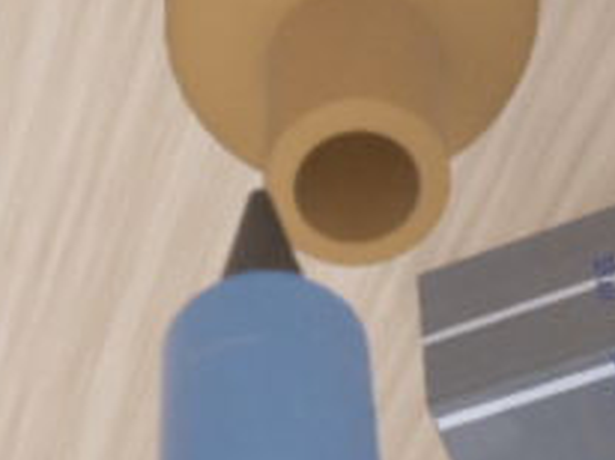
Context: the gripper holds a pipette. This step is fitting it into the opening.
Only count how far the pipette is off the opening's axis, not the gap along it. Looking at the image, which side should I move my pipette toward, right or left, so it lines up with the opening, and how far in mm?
Right, 7.7 mm
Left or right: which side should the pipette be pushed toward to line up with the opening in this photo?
right
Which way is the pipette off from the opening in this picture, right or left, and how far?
Left, 7.7 mm
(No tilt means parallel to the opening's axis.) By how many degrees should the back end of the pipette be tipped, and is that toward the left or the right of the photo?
1.9°, toward the left.
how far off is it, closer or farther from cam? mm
closer, 3.6 mm
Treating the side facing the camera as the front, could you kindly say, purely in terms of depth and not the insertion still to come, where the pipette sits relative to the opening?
In front of it
